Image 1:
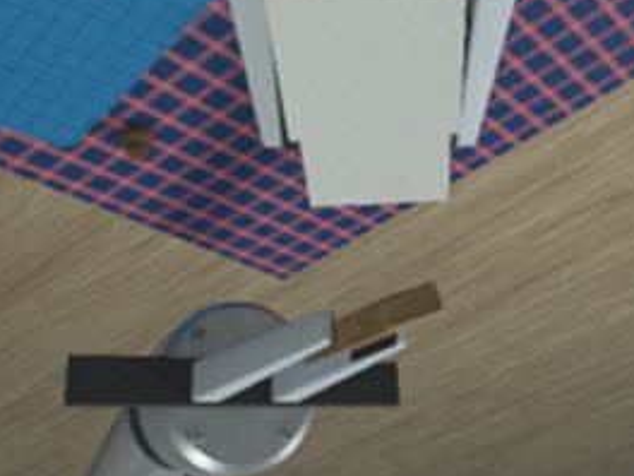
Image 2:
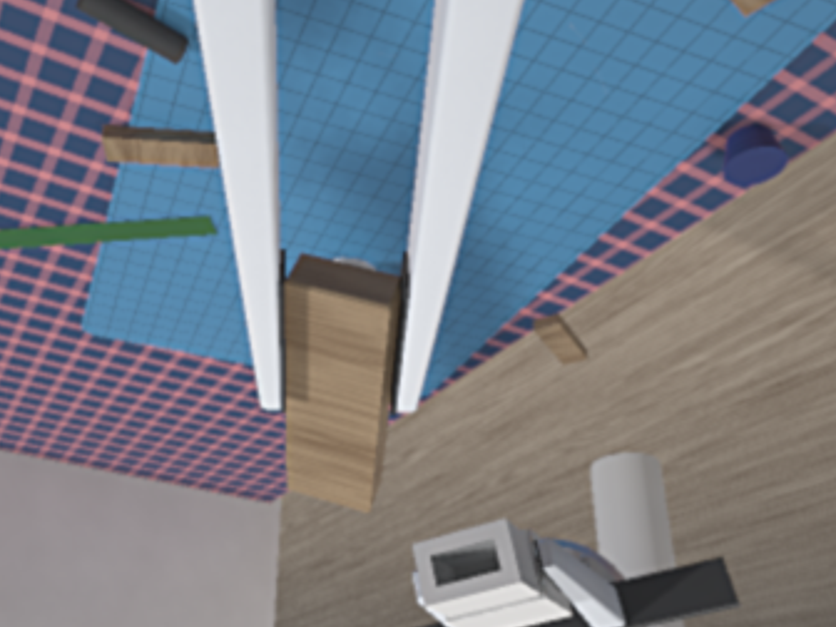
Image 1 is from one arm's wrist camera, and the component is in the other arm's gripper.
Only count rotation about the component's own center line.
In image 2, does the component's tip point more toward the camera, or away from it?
away

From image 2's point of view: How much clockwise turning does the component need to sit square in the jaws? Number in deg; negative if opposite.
-18

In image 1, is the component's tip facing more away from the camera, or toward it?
toward
